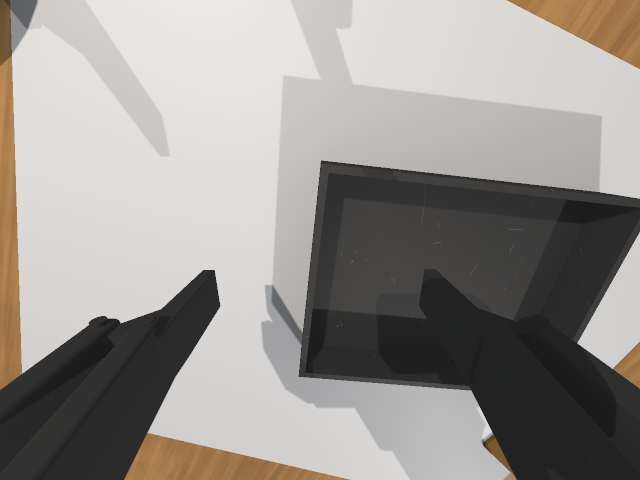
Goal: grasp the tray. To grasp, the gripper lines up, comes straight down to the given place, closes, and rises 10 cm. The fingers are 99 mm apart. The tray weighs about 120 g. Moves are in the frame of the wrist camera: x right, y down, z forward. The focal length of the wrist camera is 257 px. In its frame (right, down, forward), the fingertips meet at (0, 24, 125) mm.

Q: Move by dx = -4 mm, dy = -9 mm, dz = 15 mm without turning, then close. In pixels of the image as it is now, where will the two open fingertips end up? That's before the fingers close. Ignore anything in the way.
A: (221, 267) and (403, 266)

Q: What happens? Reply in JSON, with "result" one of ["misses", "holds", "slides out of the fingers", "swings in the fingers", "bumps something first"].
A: {"result": "misses"}

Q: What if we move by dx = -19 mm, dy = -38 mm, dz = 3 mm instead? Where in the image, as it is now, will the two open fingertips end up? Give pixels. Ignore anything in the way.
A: (181, 211) and (380, 211)

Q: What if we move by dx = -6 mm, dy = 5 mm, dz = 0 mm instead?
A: (206, 299) and (409, 298)

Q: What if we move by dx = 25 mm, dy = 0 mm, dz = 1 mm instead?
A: (268, 288) and (471, 287)

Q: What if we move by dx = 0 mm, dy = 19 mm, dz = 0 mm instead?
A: (217, 327) and (421, 326)

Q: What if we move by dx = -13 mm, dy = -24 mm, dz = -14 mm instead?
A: (174, 239) and (404, 238)

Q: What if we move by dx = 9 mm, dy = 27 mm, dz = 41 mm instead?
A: (257, 317) and (410, 317)

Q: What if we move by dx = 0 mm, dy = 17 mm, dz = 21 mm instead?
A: (232, 311) and (406, 310)

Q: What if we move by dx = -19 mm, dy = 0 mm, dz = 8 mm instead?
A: (187, 286) and (379, 285)
